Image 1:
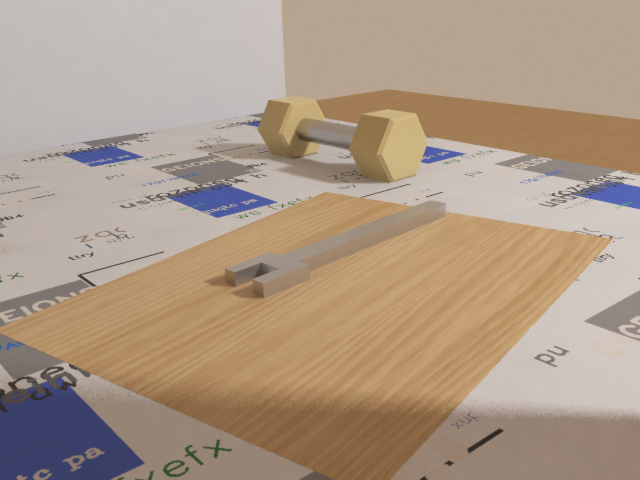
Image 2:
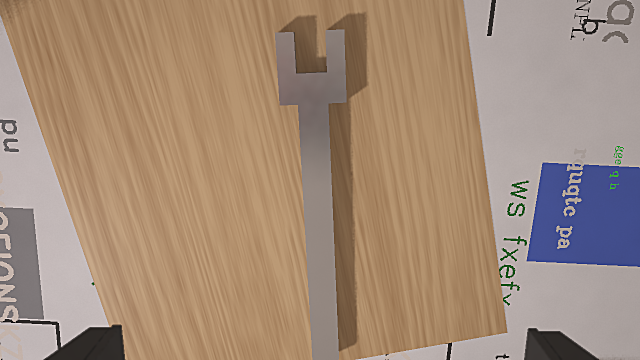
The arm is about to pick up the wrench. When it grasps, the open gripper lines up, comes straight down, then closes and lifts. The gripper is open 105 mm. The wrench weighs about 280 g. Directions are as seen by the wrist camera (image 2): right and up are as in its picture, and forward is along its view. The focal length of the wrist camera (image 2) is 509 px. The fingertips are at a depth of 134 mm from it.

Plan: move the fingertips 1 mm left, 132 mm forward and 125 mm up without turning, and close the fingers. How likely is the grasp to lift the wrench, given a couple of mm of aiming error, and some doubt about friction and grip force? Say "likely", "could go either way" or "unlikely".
could go either way
